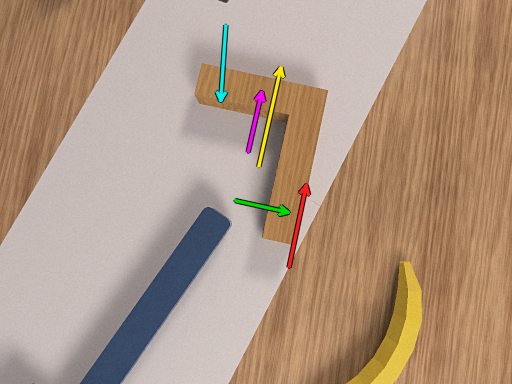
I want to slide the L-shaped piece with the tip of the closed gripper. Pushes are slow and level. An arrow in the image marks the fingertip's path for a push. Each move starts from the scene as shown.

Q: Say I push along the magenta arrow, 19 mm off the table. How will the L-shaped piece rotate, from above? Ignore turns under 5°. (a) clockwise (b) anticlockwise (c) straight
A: a

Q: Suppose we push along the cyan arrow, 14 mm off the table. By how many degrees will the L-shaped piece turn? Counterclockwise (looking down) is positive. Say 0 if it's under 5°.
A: 18

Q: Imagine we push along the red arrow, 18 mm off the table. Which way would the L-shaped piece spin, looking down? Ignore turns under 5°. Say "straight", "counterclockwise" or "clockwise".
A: counterclockwise

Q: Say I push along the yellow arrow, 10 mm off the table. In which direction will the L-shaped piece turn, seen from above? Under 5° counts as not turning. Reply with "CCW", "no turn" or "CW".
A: CW
